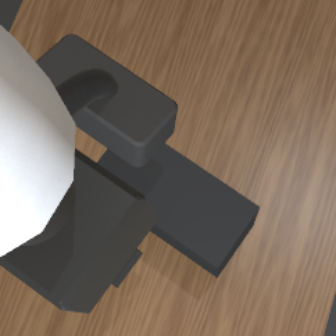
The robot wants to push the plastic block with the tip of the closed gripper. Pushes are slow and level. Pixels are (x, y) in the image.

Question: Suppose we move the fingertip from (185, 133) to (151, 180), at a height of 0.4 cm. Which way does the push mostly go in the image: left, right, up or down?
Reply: down

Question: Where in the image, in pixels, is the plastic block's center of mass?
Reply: (176, 203)

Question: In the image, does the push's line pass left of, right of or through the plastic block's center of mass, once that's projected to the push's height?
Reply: Left of it

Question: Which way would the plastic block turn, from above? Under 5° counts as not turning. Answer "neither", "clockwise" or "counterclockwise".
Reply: counterclockwise
